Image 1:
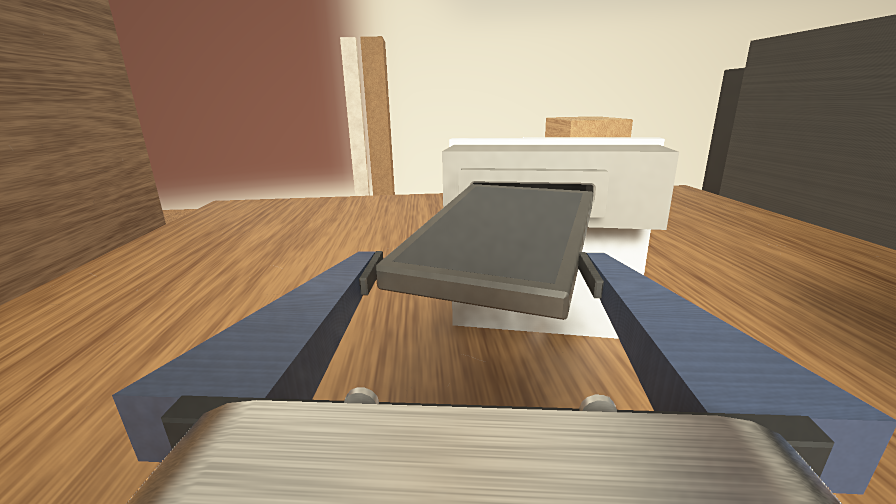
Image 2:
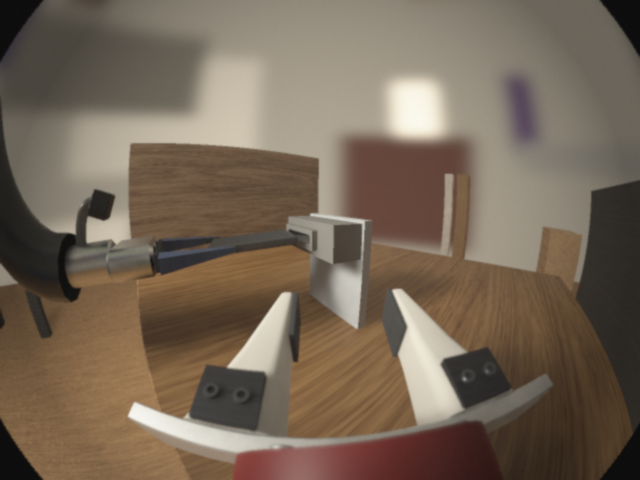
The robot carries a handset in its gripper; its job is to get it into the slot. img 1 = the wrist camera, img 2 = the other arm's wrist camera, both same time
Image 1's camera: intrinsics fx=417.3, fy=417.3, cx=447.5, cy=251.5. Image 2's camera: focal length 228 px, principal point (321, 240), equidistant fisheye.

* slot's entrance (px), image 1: (530, 193)
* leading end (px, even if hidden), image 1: (528, 195)
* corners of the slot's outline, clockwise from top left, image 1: (471, 182), (594, 184), (592, 204), (471, 201)
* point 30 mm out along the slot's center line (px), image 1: (530, 207)
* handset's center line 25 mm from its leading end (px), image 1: (517, 211)
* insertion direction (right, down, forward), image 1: [0.19, -0.34, 0.92]
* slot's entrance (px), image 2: (297, 236)
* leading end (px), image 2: (291, 235)
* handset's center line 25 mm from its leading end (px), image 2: (271, 238)
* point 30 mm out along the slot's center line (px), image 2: (275, 237)
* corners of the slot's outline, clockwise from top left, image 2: (288, 229), (309, 235), (309, 244), (288, 236)
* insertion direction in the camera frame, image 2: [0.86, -0.08, 0.50]
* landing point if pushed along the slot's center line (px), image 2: (297, 235)
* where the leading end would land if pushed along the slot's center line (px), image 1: (528, 192)
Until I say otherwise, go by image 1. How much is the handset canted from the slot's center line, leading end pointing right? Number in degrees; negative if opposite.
10
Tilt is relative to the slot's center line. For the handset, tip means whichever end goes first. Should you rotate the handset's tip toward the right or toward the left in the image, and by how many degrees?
Toward the left, 10°
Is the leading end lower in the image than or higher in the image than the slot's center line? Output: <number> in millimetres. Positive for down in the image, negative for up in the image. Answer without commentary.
-0.6
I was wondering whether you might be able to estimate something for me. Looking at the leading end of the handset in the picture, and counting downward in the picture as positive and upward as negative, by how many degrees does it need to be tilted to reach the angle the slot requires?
+5°
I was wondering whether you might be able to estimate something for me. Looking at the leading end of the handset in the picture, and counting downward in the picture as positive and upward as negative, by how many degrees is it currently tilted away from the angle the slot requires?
-5°
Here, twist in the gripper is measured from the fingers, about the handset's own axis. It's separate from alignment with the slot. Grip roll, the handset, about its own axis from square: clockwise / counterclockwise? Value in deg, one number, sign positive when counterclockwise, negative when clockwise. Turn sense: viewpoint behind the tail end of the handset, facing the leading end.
1
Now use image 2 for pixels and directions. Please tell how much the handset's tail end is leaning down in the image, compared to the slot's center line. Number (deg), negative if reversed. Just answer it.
3
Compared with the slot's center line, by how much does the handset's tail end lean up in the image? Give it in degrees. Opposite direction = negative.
-3
